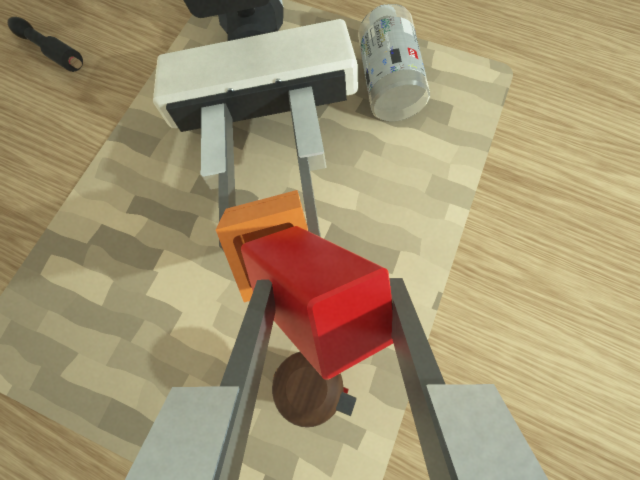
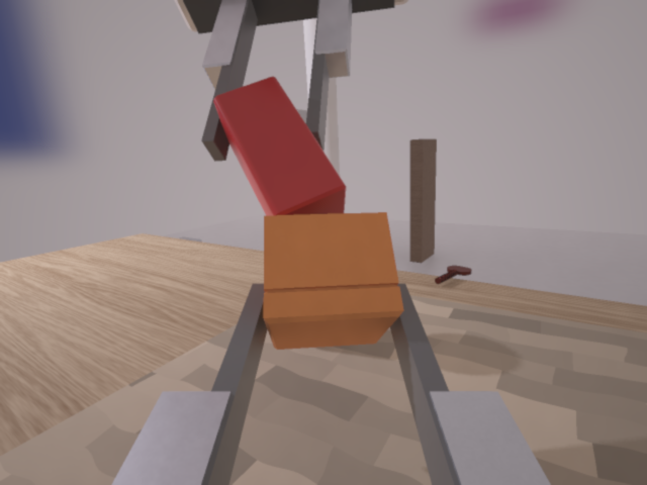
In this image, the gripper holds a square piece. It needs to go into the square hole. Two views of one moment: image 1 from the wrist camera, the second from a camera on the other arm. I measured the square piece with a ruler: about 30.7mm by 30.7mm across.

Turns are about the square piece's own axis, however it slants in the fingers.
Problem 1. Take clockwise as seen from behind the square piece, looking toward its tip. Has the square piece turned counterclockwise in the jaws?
yes

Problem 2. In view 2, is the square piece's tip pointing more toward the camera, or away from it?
toward
